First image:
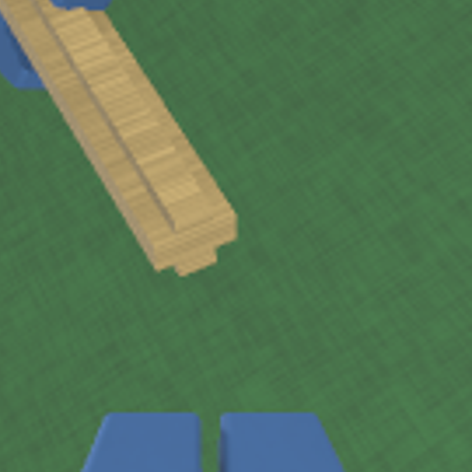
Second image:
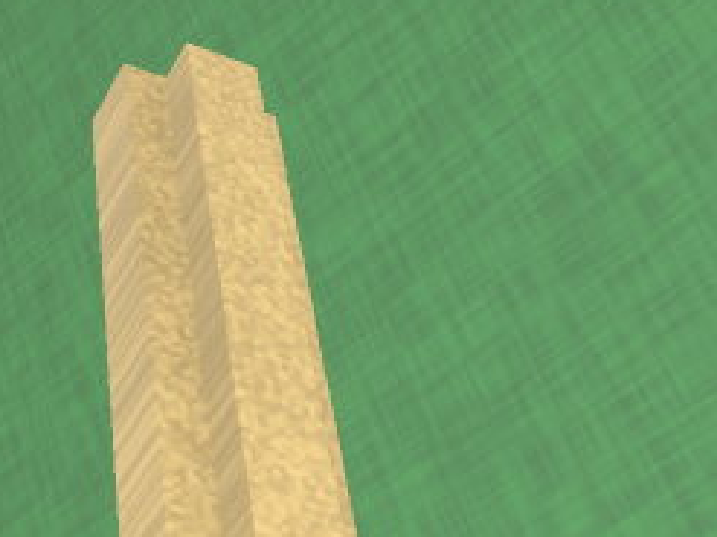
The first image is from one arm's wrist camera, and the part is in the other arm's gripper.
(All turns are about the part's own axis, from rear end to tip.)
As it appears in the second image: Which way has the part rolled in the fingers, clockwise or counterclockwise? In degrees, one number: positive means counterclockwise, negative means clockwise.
-26
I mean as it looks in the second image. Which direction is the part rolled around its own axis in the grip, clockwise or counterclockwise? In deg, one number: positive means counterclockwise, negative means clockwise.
-26
